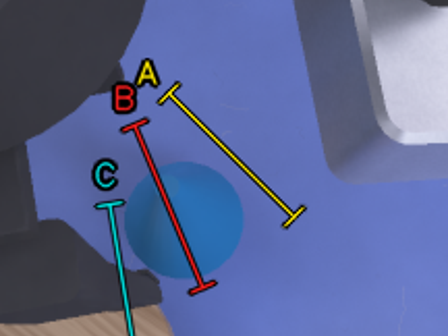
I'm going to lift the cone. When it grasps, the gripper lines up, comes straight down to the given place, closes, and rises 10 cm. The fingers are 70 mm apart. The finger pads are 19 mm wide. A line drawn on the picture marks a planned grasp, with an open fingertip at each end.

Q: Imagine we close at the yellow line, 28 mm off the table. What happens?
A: The fingers miss it, and close on air.
